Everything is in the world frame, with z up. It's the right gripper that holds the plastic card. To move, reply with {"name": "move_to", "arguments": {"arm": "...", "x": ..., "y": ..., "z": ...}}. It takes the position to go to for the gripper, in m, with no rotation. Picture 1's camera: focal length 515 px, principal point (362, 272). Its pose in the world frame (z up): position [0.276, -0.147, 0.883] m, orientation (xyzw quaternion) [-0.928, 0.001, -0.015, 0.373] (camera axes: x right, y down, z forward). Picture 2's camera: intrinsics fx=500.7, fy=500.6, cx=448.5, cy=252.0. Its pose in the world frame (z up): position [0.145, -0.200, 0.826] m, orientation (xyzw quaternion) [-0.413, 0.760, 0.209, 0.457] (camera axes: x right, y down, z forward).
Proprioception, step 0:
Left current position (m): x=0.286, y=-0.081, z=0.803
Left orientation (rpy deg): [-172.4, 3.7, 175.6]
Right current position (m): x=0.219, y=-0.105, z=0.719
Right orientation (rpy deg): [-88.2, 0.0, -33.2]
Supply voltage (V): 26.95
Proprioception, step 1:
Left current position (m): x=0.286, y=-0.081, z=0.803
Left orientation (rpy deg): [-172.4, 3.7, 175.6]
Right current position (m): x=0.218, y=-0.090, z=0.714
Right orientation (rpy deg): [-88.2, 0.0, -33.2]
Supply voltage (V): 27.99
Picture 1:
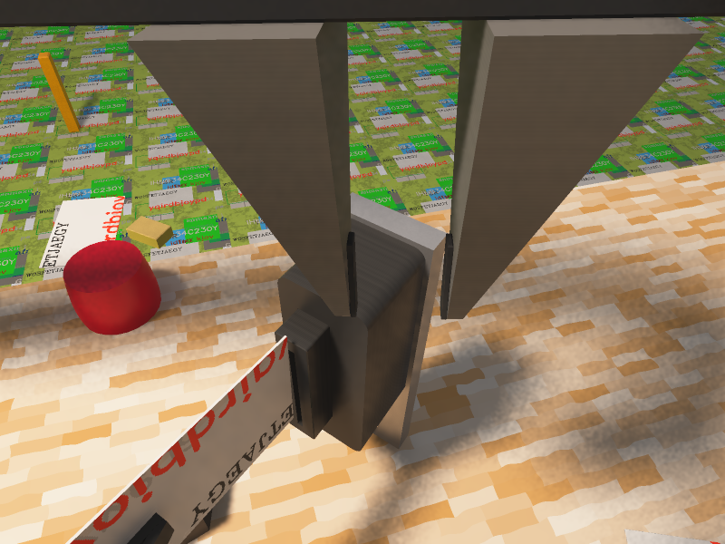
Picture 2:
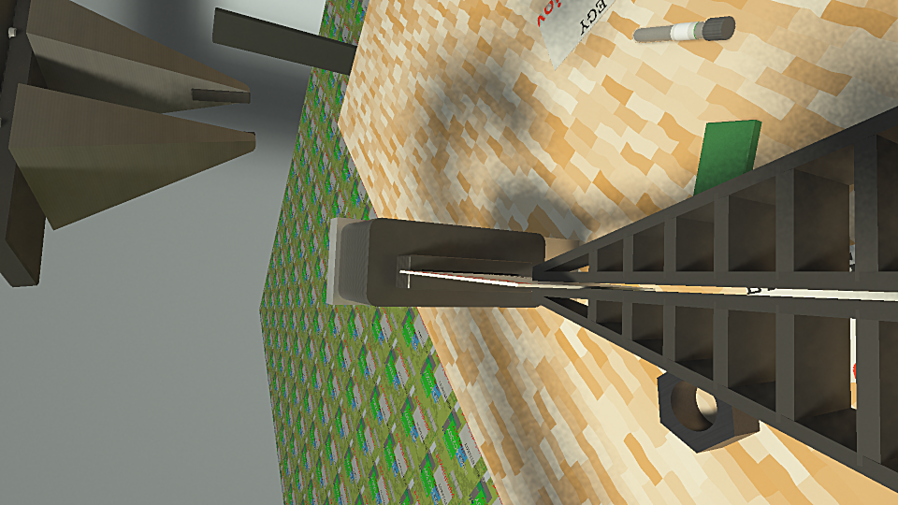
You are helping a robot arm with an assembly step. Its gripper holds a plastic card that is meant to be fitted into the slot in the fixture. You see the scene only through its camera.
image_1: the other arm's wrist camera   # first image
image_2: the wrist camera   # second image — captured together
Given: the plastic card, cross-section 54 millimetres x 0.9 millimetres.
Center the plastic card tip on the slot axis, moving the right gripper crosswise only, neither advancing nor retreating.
{"name": "move_to", "arguments": {"arm": "right", "x": 0.218, "y": -0.090, "z": 0.702}}
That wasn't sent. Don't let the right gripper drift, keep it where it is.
{"name": "move_to", "arguments": {"arm": "right", "x": 0.218, "y": -0.090, "z": 0.714}}
